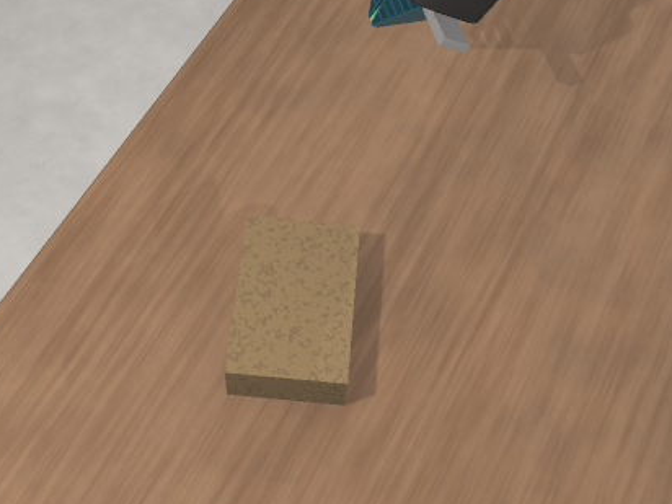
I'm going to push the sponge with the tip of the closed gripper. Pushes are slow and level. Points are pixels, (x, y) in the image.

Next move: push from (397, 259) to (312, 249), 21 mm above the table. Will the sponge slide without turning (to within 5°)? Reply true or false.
false
